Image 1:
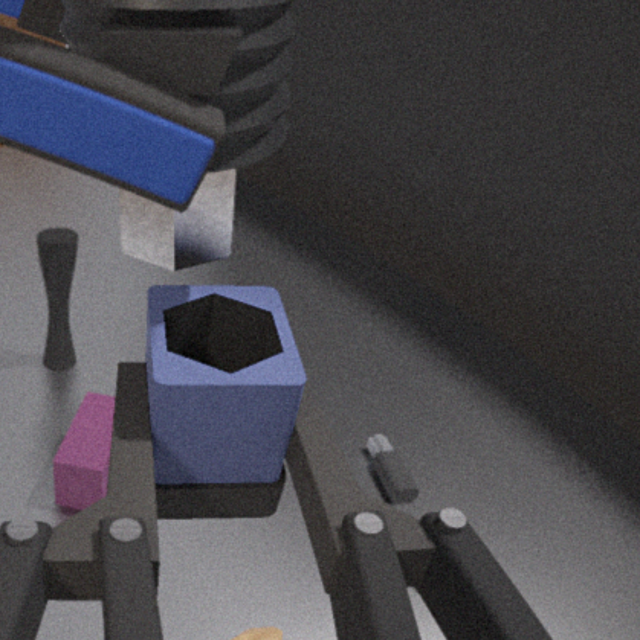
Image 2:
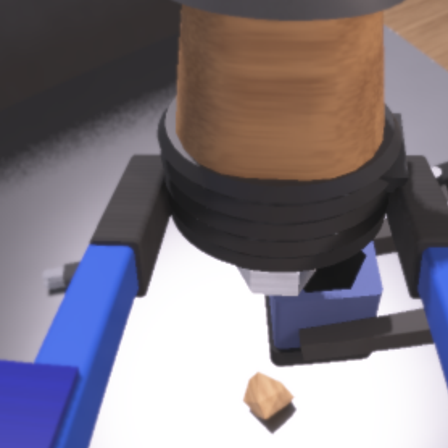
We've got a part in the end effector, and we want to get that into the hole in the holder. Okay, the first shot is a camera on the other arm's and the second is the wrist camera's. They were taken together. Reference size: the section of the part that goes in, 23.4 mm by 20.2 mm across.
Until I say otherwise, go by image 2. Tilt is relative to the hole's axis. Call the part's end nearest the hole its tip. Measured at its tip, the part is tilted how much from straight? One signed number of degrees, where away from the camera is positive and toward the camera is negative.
+2°
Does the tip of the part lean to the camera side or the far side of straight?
It leans to the far side, by 2°.
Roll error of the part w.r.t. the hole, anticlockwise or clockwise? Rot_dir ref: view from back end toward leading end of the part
clockwise
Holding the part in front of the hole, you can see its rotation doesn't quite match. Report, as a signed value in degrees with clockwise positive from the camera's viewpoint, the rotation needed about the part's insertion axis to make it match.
-7 degrees
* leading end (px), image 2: (275, 263)
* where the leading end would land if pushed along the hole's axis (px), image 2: (275, 286)
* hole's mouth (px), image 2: (323, 259)
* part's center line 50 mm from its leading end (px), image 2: (279, 127)
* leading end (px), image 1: (177, 240)
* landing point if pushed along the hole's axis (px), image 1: (174, 287)
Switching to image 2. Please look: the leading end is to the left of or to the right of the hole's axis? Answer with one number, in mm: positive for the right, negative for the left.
-13
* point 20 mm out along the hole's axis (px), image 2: (327, 214)
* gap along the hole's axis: 11 mm
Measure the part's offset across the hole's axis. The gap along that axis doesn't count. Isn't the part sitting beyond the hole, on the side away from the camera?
No
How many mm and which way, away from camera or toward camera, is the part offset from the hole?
10 mm toward the camera.
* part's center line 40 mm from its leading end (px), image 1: (178, 37)
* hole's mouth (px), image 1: (222, 330)
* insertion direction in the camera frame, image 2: [0.01, 0.71, 0.71]
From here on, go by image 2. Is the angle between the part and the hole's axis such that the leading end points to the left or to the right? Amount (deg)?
left, 1°
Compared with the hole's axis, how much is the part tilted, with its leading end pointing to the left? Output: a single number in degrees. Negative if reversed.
+1
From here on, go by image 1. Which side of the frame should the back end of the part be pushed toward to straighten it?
Right
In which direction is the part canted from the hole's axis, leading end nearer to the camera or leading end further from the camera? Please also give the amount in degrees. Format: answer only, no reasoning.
further, 1°
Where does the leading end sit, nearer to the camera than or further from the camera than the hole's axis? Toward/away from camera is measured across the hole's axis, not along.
further
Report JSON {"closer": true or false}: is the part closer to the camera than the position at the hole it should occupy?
{"closer": false}
